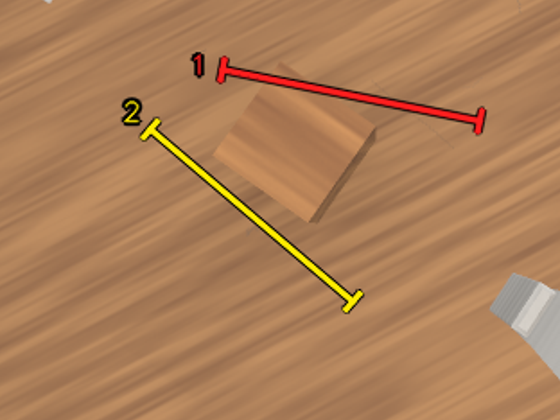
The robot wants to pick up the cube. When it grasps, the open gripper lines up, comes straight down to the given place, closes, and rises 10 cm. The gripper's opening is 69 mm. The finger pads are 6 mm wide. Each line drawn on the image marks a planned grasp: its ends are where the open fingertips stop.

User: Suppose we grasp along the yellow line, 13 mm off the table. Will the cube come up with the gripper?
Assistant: No
